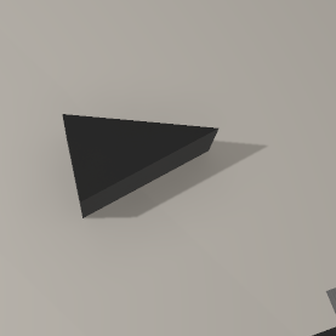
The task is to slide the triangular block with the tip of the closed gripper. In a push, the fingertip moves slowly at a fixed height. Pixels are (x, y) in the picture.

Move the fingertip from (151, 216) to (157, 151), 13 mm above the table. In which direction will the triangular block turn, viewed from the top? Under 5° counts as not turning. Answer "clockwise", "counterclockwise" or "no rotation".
counterclockwise

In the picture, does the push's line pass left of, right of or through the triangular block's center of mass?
Right of it

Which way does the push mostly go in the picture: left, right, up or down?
up
